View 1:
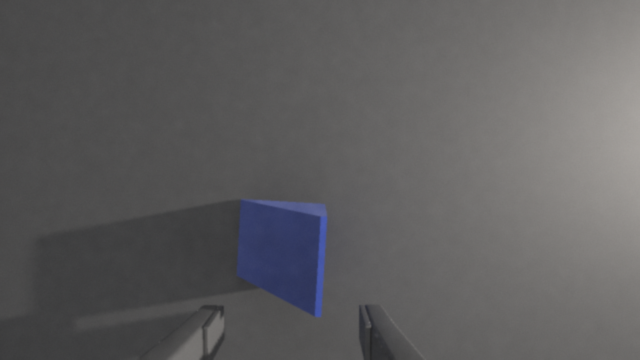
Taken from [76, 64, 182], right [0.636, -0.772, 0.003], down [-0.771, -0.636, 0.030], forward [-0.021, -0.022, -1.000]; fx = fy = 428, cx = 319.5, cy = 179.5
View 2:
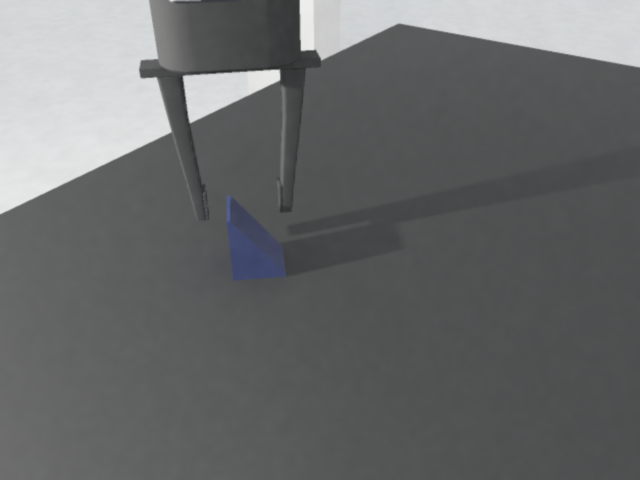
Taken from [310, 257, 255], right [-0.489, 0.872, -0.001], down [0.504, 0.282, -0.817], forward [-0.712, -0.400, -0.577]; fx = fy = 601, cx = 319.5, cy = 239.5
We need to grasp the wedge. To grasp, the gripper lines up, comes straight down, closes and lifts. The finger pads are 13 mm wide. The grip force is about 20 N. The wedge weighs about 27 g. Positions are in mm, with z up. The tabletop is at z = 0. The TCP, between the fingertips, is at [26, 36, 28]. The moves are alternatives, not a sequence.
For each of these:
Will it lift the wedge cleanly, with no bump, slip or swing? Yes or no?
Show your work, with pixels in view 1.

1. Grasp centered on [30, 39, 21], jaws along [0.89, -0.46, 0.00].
Open fingertips: [234, 326] and [353, 276]
Their height above the table: 21 mm
Way in: clear.
The fingers overlap it by 26 mm from their tips.
They meet a corner or a slope.
That's too steep for friction to hold.
Answer: No

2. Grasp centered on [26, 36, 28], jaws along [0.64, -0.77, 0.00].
Open fingertips: [224, 322] and [358, 321]
Their height above the table: 28 mm
Way in: clear.
Between the pads: nothing. They close 2 mm to the side of it.
Answer: No
